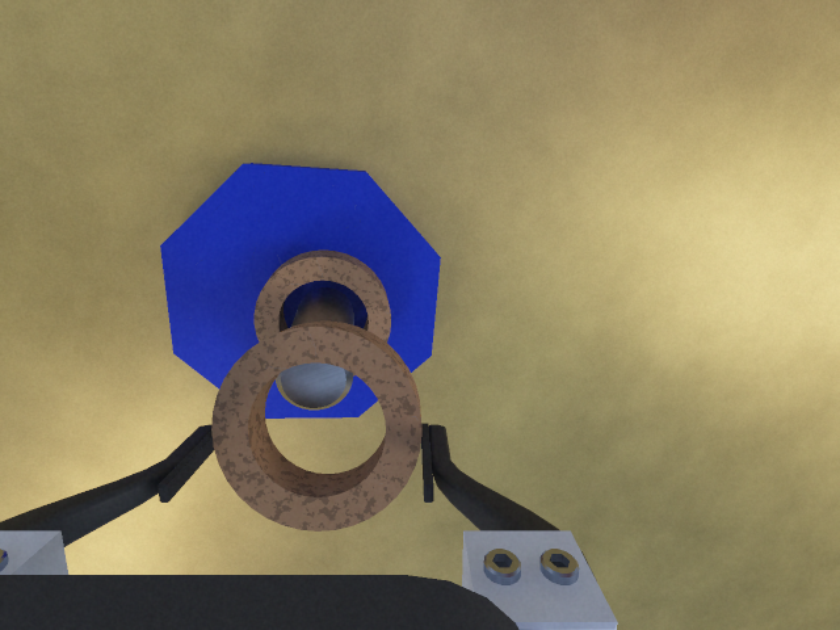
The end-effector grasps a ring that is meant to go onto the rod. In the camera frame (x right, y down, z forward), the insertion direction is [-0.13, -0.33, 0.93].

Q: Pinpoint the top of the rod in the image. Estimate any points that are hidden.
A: (313,380)
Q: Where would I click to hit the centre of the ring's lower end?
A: (326,414)
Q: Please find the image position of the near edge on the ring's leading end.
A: (343,322)
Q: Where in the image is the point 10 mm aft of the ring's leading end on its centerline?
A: (319,427)
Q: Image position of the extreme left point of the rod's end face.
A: (281,377)
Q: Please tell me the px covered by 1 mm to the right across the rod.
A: 3.5
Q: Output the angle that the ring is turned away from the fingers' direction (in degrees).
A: 6 degrees
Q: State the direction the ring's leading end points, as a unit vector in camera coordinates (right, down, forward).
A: [0.00, -0.08, 1.00]
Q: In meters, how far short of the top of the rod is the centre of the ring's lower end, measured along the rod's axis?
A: 0.0083 m
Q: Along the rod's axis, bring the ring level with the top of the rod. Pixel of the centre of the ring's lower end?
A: (328,398)
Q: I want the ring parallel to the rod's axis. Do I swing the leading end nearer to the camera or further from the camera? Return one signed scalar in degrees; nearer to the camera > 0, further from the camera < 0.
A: 13
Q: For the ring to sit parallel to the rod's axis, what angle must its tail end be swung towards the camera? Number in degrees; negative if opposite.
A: -13
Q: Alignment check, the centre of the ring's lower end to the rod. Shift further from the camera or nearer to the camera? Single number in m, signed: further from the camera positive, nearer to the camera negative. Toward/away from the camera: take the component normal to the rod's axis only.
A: -0.0055
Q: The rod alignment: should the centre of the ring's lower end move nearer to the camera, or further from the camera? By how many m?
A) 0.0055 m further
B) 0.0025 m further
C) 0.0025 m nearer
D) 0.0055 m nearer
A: D
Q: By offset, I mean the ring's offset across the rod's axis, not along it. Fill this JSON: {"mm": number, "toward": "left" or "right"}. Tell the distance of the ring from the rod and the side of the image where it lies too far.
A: {"mm": 4.9, "toward": "right"}
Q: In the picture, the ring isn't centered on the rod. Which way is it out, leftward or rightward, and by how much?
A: Rightward, 4.9 mm
